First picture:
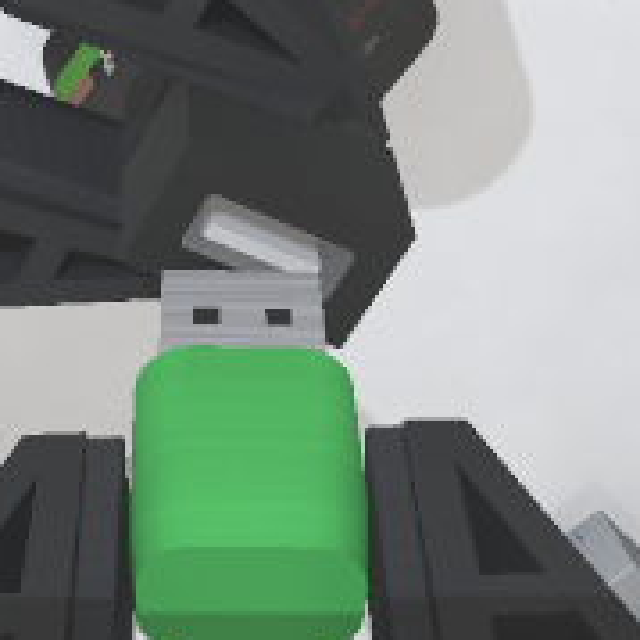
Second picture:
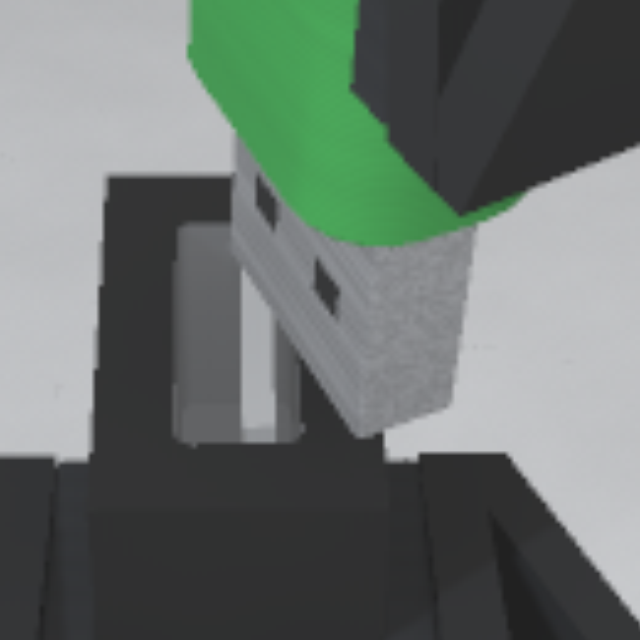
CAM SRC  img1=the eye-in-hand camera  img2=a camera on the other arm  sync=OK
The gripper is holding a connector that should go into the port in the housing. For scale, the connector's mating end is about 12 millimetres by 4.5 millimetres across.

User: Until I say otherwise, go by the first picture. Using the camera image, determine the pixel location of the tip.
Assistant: [239, 292]
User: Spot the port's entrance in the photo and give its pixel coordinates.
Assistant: [268, 249]
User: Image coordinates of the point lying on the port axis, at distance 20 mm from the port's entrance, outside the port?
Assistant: [289, 426]
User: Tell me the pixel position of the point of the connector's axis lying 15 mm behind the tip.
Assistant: [244, 428]
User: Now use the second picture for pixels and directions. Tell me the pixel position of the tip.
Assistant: [336, 325]
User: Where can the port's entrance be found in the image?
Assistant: [236, 327]
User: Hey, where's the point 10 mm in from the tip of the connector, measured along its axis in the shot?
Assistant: [352, 151]
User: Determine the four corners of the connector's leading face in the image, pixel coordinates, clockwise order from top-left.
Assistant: [227, 248], [317, 219], [453, 409], [356, 444]
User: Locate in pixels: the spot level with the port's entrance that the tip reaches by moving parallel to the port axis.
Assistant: [336, 331]
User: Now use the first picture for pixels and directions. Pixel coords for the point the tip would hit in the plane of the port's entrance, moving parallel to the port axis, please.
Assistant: [239, 289]
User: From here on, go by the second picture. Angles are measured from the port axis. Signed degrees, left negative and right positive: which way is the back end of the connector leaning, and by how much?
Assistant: +2°
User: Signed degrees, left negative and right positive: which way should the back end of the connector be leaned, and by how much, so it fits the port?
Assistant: -2°
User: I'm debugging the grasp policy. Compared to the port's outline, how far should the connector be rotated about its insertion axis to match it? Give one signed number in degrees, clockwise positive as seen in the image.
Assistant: 25°
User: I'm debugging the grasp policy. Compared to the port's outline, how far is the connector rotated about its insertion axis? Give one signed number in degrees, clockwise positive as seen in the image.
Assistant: -25°
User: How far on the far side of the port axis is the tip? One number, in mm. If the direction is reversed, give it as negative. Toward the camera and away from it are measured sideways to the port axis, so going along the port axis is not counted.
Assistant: 0
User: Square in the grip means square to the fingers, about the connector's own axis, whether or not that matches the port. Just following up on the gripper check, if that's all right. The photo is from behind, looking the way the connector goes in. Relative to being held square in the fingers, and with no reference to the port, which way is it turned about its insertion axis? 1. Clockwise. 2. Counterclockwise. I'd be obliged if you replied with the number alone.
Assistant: 1
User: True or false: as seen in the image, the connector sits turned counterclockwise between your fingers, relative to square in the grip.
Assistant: False
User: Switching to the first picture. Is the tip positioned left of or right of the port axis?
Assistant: Left
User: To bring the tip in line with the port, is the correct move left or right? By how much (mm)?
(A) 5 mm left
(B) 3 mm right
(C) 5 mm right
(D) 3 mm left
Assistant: B
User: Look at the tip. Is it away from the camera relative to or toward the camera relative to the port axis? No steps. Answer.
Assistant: Away
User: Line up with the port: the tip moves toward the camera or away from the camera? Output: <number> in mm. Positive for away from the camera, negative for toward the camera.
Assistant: -3
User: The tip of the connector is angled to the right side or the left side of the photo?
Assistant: It is angled to the right side.
